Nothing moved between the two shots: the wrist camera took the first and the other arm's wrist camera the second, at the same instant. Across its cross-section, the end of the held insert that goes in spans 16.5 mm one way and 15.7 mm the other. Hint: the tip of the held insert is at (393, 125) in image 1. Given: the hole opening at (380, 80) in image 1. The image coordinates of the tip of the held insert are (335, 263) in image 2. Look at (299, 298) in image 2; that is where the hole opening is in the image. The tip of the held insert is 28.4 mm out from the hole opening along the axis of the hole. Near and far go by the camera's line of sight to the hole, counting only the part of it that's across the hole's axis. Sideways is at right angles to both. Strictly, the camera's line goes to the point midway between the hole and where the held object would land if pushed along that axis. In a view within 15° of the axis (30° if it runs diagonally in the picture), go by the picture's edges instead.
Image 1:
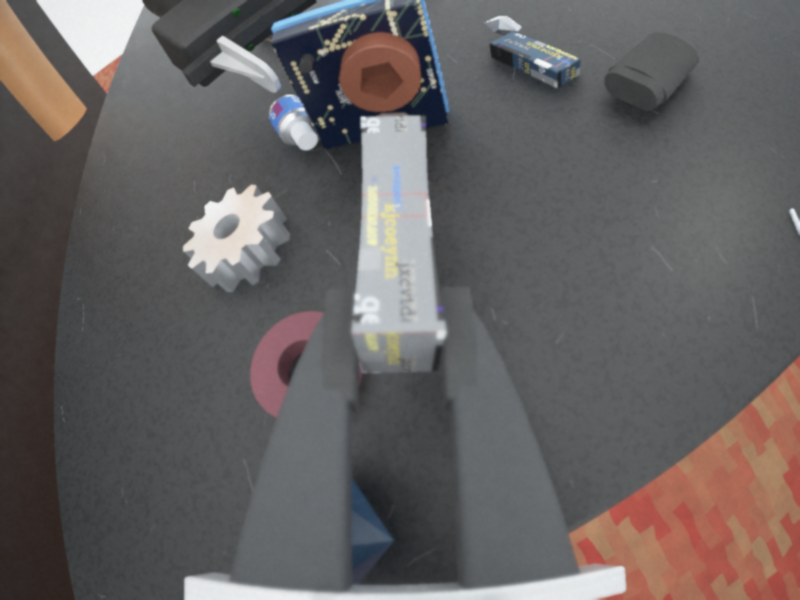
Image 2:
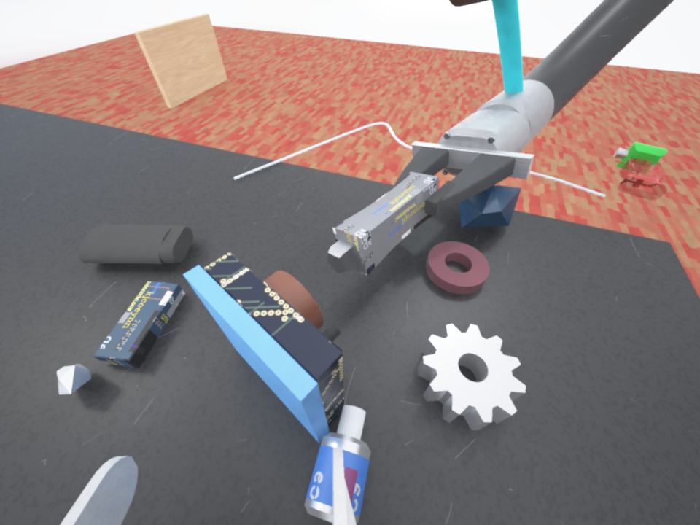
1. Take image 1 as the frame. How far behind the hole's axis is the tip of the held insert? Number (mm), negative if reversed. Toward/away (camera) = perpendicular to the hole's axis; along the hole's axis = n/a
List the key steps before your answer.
Image 1: tip at (393, 125), hole at (380, 80)
Image 2: tip at (335, 263), hole at (299, 298)
Let g be the gap along the axis, d the offset away from image 1's camera, and s the offset to the right in image 1
s ≈ 5.0 mm
In image 1 it looks 16.4 mm out along the axis: 0.53 g + 0.85 d - 0.02 s = 16.4
In image 2 it looks 25.8 mm out along the axis: 0.96 g - 0.2 d - 0.21 s = 25.8
Solving: g = 28.3 mm, d = 1.7 mm
So: 1.7
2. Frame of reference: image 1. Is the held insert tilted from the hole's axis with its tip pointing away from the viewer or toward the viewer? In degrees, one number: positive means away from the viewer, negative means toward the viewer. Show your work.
If it were straight, the held insert would be seen about 38° from end-on
It's seen about 38° from end-on
Its back end leans 38 - 38 = 0°
So: 0
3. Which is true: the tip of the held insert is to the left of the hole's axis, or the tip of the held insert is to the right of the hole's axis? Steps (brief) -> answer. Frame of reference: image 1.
Tip at (393, 125), hole at (380, 80)
Gap along the axis ≈ 28.4 mm
Pushed straight in, it lands at (392, 84)
Its miss has a component of 12.4 px to the right
Scale that way ≈ 2.5 px/mm
Offset = 12.4 / 2.5 = 5.0 mm
So: right
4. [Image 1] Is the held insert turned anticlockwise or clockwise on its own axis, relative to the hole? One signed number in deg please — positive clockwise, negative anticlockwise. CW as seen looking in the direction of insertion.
13
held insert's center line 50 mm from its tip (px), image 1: (396, 235)
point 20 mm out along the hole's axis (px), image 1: (379, 108)
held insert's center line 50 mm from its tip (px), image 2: (392, 217)
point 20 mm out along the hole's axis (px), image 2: (329, 273)
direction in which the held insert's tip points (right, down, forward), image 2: [-0.67, 0.56, -0.49]
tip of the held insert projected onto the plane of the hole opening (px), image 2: (294, 297)
